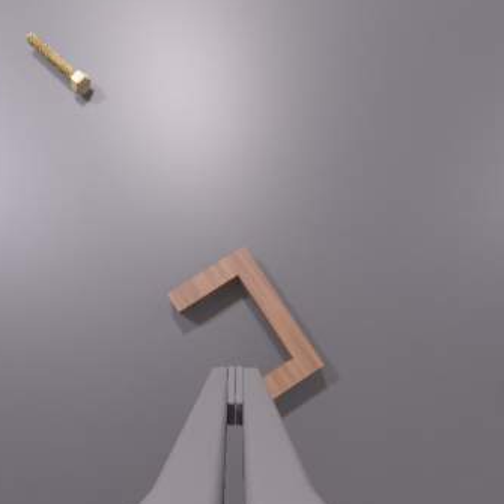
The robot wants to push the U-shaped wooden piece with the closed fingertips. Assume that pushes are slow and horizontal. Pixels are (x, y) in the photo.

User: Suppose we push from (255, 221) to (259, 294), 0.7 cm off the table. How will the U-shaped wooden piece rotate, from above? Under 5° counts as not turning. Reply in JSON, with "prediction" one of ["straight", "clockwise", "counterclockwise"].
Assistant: {"prediction": "counterclockwise"}
